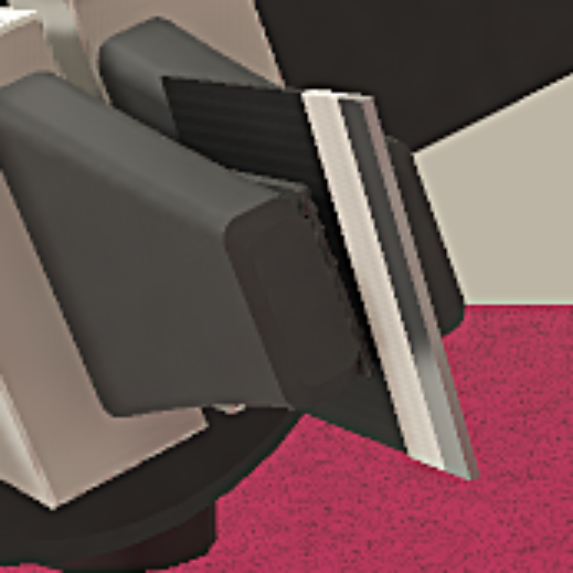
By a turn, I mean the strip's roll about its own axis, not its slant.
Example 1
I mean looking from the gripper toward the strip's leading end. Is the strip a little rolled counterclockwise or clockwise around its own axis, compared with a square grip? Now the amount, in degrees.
counterclockwise, 4 degrees
